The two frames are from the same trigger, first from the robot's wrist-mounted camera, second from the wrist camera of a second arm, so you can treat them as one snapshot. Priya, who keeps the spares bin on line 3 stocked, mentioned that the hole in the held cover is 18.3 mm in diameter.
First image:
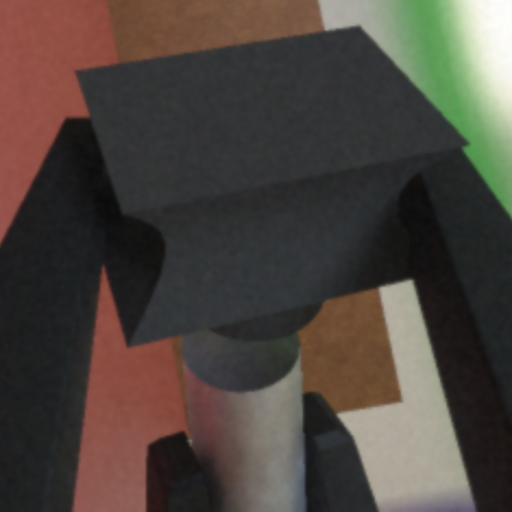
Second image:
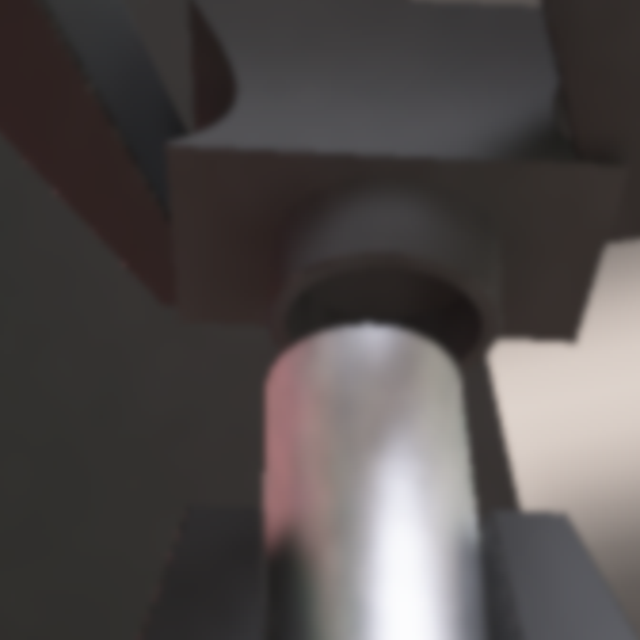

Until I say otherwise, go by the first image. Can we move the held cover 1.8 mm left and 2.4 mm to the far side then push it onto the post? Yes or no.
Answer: No. That move goes the wrong way. Swing the held cover's tail end 5 degrees left and 6 degrees to the far side, pivoting on its leading end. Shift the held cover 1.8 mm left and 2.4 mm to the near side. Then slide it straight on.
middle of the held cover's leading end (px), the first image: (248, 277)
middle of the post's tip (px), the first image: (240, 343)
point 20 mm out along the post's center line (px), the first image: (232, 228)
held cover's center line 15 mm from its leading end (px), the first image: (253, 196)
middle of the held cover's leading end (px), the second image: (383, 327)
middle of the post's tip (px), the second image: (362, 392)
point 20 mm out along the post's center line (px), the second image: (354, 236)
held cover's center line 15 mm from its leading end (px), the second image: (385, 204)
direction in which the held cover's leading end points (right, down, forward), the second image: [-0.08, 0.79, -0.61]
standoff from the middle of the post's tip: 9.6 mm
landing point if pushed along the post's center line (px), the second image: (389, 406)
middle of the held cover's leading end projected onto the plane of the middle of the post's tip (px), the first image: (251, 329)

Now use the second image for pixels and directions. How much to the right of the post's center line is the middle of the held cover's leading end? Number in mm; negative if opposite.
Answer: 2.2
